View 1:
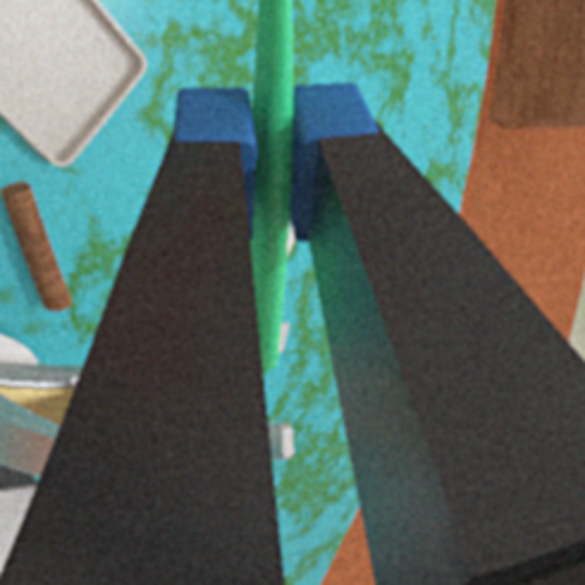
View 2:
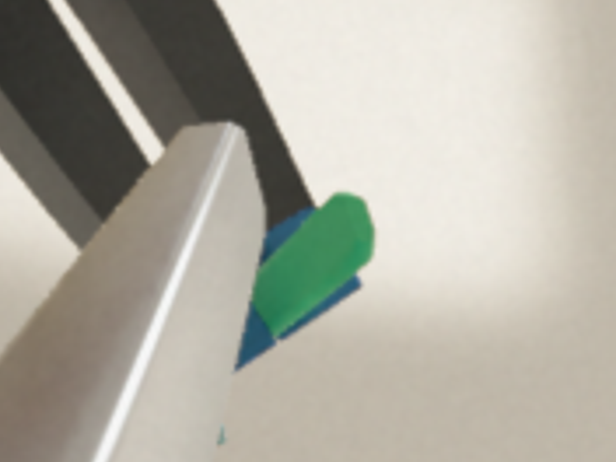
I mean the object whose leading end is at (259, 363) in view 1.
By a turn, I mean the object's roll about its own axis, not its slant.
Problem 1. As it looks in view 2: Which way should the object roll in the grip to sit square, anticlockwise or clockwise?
Anticlockwise
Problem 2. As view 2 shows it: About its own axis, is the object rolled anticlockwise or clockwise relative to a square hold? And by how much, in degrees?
Clockwise, 17°
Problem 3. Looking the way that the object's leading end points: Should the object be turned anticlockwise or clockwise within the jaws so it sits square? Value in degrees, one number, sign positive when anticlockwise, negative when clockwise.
-17
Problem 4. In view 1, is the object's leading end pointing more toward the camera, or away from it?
Away
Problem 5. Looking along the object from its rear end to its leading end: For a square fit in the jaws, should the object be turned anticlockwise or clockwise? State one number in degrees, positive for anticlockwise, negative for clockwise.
-17
